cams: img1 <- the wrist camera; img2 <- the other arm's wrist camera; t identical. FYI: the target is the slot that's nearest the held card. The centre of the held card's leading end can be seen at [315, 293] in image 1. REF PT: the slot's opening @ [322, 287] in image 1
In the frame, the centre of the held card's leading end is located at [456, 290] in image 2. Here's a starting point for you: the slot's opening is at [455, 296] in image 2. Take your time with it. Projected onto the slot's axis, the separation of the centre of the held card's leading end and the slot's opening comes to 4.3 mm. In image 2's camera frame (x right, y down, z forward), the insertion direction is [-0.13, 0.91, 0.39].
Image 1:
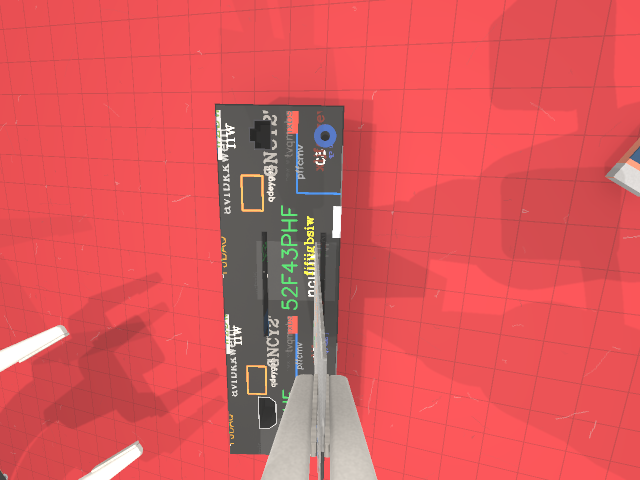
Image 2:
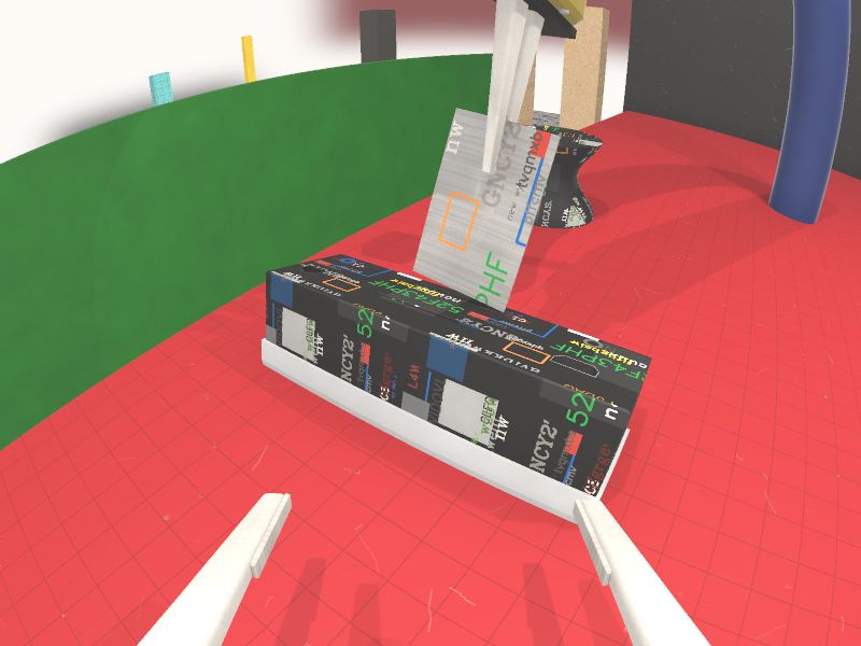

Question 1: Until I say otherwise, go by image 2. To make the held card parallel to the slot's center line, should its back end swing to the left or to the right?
Left
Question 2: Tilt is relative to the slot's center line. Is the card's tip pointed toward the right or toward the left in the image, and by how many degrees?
Toward the left, 7°
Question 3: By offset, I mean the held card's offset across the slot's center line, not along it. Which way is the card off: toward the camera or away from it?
Toward the camera, 4.0 mm.
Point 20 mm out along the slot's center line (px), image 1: [322, 302]
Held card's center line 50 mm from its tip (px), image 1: [318, 358]
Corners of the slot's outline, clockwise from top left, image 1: [321, 233], [325, 233], [323, 337], [319, 337]
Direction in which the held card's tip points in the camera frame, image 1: [-0.04, -0.31, 0.95]
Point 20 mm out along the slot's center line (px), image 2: [461, 258]
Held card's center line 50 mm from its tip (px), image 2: [485, 193]
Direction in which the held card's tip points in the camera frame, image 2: [-0.25, 0.88, 0.39]
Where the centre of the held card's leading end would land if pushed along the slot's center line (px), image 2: [455, 298]
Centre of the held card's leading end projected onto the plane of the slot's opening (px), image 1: [315, 290]
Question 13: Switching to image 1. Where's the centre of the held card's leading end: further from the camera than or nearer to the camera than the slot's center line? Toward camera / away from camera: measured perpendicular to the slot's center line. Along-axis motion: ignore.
Further
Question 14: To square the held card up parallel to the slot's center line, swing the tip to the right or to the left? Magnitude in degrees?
Right, 3°
